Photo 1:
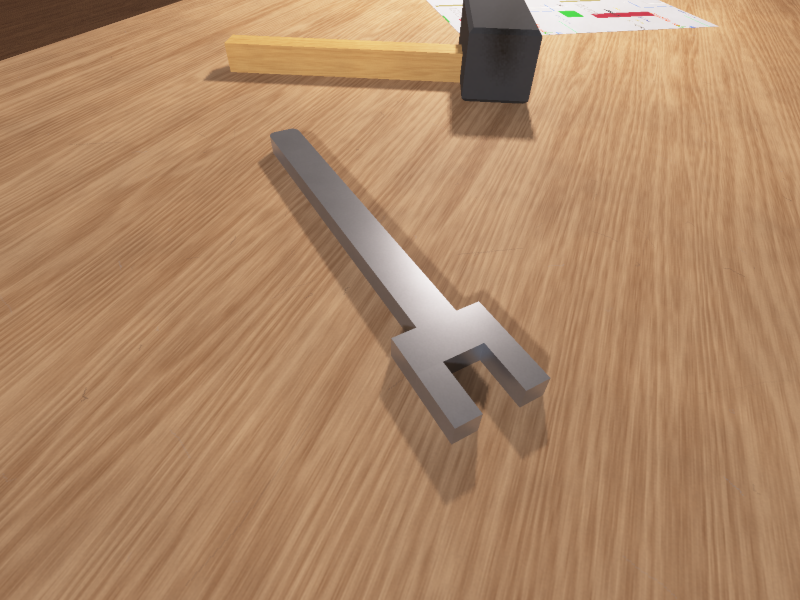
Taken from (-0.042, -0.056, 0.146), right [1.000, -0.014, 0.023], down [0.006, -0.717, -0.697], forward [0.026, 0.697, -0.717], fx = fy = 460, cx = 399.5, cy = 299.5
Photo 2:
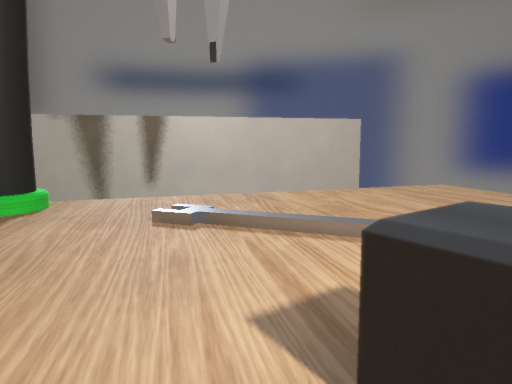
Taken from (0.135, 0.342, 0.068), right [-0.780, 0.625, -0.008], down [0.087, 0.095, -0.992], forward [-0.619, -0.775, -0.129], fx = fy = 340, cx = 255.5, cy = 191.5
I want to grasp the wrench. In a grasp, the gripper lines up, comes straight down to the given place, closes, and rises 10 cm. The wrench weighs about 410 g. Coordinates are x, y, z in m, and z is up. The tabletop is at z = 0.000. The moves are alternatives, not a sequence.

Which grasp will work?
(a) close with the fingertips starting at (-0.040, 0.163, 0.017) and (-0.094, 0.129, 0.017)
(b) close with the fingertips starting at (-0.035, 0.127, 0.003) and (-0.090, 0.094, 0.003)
(b)

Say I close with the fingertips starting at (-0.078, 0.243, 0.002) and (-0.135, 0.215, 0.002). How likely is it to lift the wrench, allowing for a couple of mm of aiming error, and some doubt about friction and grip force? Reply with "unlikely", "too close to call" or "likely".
unlikely

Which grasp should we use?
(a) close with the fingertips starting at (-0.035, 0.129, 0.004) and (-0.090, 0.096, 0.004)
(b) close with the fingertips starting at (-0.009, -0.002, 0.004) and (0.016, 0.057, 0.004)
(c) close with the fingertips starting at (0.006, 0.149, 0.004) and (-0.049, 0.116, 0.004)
(a)

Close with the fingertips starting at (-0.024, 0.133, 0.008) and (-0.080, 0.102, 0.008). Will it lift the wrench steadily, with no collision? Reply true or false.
true

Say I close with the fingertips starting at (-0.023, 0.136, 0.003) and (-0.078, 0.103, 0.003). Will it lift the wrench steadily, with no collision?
Yes

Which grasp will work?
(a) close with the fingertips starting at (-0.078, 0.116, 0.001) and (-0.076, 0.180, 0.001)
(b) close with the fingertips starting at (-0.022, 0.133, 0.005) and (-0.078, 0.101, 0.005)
(b)

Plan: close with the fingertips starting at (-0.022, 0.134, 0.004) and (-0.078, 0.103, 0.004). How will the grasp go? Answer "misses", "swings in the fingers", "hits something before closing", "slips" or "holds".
holds
